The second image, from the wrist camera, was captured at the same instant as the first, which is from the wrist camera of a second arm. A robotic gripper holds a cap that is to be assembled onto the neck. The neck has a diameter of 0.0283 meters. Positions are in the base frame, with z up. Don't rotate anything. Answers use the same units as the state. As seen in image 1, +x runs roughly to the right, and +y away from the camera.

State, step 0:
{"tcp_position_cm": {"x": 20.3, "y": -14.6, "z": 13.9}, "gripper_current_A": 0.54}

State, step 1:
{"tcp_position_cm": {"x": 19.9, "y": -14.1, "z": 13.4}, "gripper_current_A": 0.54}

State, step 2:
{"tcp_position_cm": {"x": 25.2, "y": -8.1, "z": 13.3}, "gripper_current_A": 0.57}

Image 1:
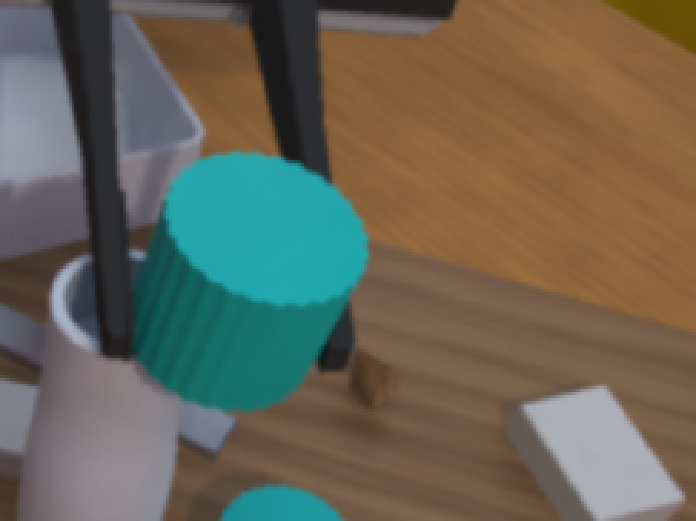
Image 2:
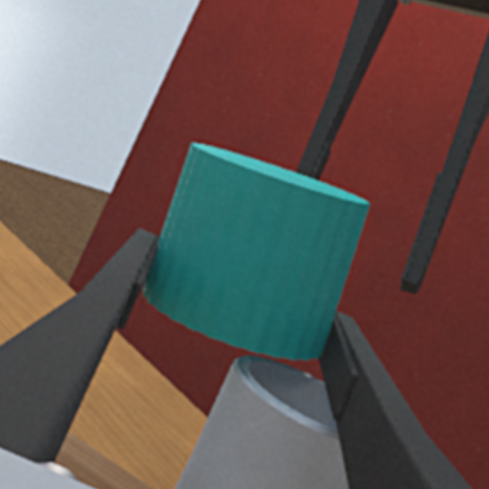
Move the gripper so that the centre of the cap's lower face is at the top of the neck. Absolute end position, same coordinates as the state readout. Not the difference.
{"x": 23.5, "y": -7.1, "z": 12.9}

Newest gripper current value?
0.57 A
